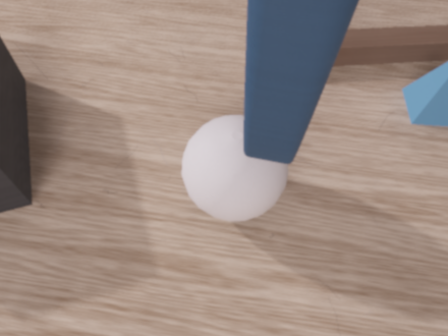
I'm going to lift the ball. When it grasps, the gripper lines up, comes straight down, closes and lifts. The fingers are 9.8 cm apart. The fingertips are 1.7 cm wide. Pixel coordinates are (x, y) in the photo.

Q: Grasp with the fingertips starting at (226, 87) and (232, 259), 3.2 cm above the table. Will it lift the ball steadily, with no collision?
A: Yes.
